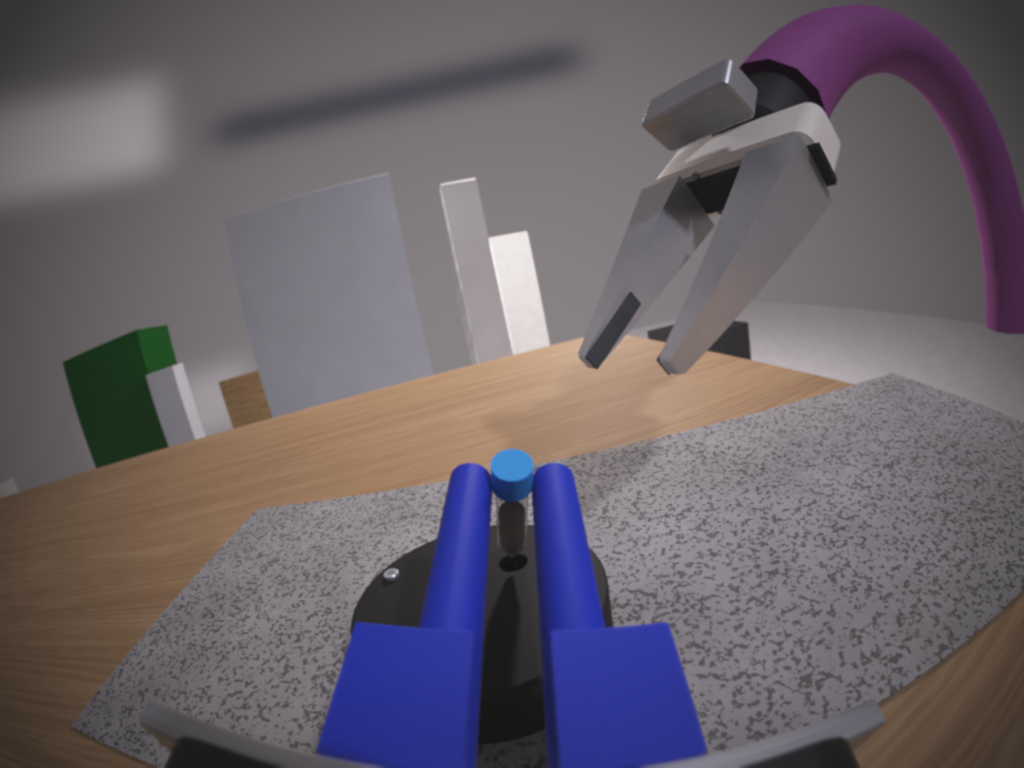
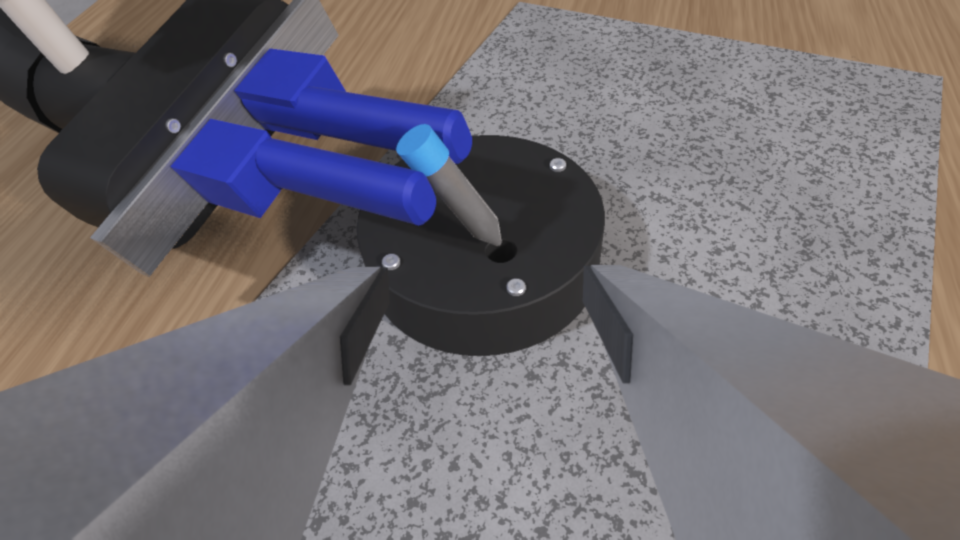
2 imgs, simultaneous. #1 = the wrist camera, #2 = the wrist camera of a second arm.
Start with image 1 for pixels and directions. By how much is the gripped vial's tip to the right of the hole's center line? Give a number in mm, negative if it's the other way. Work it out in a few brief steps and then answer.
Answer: Bottom at (511, 554), hole at (513, 562)
Gap along the axis ≈ 4.2 mm
Pushed straight in, it lands at (514, 563)
Its miss has a component of 1.0 px to the right
Scale that way ≈ 2.6 px/mm
Offset = 1.0 / 2.6 = 0.4 mm
Answer: 0.4
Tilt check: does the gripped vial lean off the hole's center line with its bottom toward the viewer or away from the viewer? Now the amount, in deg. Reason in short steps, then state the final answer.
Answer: If it were straight, the gripped vial would be seen about 55° from end-on
It's seen about 30° from end-on
Its top leans 55 - 30 = 25° toward the viewer, so its bottom points away from the viewer
Answer: away, 25°
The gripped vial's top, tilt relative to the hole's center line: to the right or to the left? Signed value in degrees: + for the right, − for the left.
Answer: 7
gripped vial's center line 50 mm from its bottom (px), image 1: (511, 469)
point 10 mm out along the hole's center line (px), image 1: (507, 541)
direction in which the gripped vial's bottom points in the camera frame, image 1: [0.00, 0.79, 0.62]
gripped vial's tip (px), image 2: (498, 243)
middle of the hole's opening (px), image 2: (500, 250)
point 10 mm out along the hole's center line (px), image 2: (499, 231)
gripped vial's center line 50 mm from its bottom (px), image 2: (418, 145)
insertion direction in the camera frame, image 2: [0.06, 0.64, 0.77]
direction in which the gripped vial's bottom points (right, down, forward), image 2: [0.50, 0.57, 0.65]
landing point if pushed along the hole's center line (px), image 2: (498, 250)
